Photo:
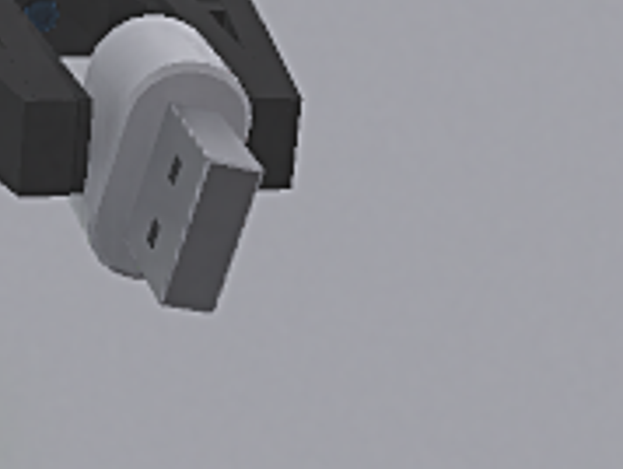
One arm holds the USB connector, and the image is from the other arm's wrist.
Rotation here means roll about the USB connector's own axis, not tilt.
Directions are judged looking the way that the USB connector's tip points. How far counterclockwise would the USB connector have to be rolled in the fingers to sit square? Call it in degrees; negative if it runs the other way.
-12.5
